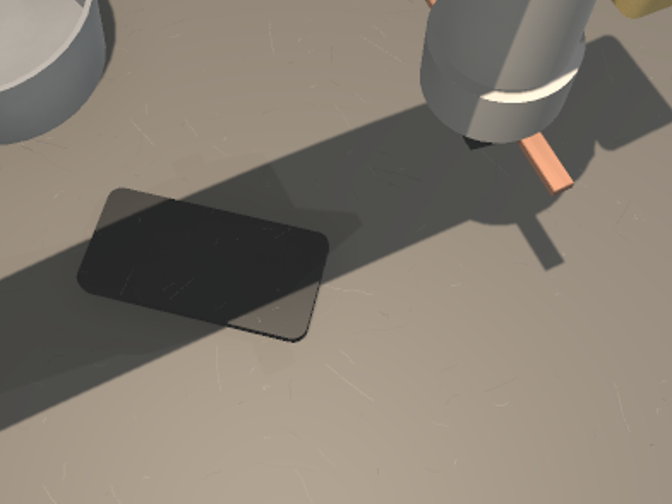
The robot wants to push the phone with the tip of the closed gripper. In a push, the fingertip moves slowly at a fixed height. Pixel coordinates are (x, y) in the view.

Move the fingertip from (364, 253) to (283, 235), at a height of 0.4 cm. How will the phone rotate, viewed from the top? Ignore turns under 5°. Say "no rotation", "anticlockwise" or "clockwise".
anticlockwise
